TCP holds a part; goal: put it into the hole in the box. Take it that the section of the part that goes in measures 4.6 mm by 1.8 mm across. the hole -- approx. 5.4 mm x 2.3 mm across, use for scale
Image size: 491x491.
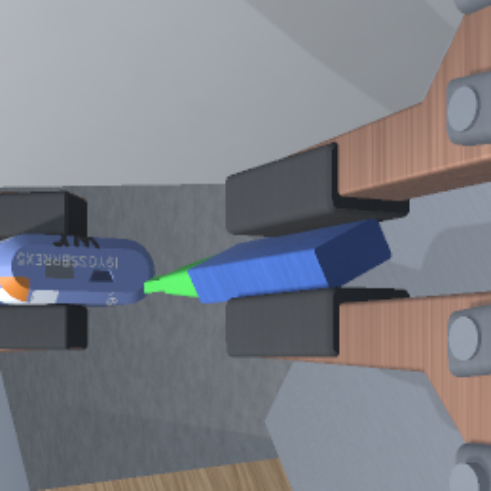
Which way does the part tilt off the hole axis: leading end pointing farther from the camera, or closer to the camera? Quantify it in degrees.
0.0°

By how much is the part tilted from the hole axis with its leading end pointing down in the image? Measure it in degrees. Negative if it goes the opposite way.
0.0

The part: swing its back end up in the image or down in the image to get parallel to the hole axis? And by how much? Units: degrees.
0.0°

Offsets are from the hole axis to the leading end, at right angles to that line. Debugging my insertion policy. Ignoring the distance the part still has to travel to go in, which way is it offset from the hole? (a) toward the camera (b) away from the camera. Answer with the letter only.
b

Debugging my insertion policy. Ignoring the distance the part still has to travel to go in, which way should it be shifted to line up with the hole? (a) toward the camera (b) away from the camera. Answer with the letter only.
a

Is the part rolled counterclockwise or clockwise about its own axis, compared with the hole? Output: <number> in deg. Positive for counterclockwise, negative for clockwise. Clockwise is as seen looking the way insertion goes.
+26.6

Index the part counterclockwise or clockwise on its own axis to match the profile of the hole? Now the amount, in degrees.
clockwise, 26.6°

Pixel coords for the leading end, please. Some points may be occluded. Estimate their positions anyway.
x=151, y=283

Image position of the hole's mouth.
x=102, y=275

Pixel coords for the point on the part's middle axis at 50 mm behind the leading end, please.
x=291, y=262

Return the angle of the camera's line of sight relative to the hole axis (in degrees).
21.6°

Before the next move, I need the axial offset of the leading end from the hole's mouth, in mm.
15 mm

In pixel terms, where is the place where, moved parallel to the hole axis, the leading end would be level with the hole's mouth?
x=121, y=288

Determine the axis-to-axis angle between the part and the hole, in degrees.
0.0°
